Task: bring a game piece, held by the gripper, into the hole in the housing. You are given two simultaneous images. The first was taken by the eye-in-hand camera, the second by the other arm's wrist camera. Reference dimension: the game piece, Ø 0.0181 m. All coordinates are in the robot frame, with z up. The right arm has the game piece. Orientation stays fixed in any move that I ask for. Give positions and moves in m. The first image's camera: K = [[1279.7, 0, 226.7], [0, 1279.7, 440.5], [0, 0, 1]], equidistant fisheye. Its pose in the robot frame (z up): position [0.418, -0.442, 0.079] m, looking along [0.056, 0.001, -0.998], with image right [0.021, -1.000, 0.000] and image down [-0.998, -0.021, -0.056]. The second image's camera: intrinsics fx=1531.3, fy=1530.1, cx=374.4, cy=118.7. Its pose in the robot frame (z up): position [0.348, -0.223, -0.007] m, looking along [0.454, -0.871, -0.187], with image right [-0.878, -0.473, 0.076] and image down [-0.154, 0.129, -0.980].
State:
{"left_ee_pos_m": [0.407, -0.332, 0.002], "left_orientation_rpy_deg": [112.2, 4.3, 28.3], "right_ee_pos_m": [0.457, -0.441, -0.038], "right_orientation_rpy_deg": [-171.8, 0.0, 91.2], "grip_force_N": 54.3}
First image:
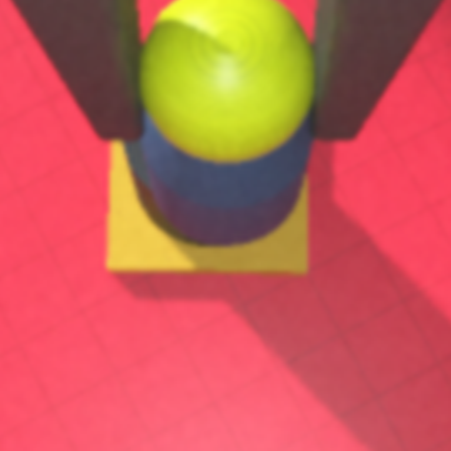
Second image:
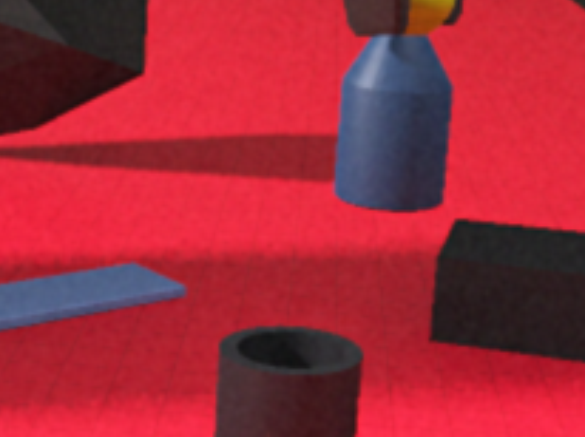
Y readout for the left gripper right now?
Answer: -0.332 m
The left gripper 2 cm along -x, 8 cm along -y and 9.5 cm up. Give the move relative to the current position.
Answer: [-0.020, -0.080, 0.095]
